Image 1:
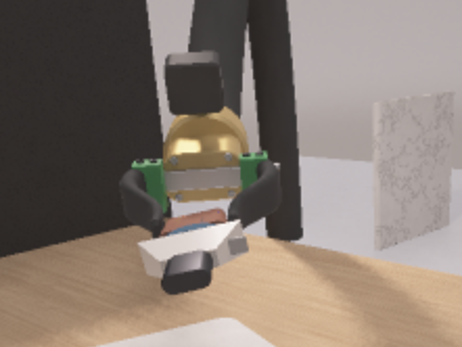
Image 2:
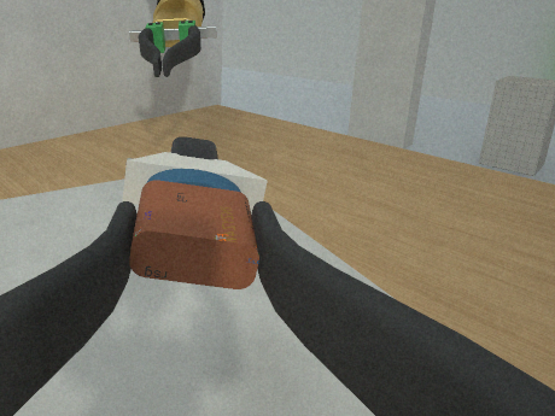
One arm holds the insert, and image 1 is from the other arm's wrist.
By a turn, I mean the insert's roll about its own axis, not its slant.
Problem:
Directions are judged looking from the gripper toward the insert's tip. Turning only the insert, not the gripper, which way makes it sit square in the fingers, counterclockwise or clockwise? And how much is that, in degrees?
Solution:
9 degrees counterclockwise
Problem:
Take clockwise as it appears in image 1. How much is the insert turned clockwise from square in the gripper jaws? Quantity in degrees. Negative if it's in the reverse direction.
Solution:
-9
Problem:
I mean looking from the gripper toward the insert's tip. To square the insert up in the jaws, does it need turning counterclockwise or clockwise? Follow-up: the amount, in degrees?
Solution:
9 degrees counterclockwise
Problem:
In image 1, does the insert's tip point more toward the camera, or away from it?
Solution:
toward
